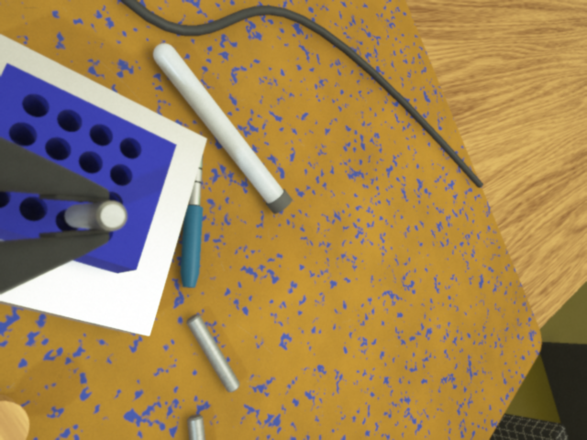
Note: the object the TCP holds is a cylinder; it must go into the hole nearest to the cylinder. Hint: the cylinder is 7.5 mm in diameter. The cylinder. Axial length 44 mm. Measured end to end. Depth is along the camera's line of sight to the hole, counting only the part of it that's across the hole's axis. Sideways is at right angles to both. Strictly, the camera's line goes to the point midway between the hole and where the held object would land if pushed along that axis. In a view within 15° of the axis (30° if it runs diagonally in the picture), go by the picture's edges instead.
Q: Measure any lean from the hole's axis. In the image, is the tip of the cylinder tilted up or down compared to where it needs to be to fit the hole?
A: up

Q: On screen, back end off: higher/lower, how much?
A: Lower, 6°

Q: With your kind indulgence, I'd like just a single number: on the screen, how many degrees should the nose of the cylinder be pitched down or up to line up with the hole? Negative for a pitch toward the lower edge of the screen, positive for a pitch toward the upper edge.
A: -6°

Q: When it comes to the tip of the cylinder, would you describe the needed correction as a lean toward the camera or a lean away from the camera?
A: Toward

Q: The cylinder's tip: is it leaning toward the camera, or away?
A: away

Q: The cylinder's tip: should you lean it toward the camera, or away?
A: toward
